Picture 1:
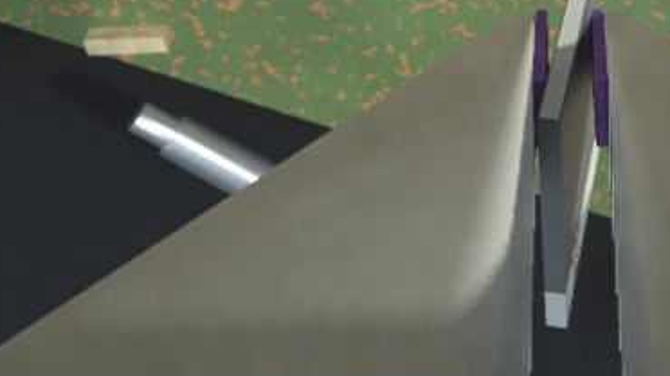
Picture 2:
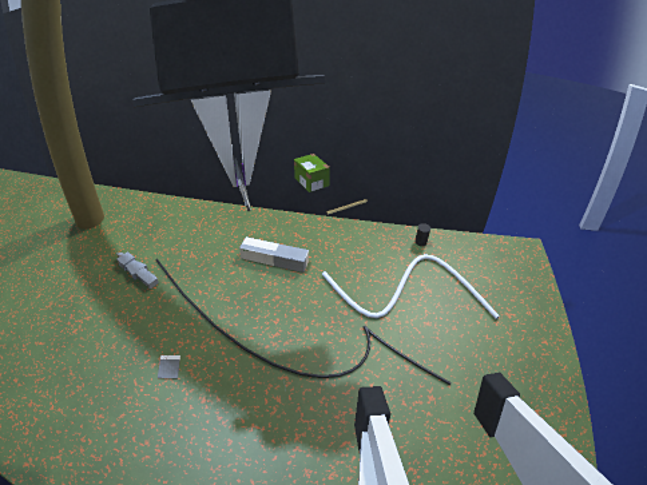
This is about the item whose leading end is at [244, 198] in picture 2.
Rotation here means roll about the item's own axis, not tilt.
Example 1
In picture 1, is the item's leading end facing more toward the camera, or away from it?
away

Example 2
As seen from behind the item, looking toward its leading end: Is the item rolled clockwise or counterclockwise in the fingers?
clockwise

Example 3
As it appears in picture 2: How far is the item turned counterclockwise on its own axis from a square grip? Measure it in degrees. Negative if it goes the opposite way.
10.3

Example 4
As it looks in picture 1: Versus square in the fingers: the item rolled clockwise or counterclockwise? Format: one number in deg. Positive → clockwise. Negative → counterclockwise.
10.3
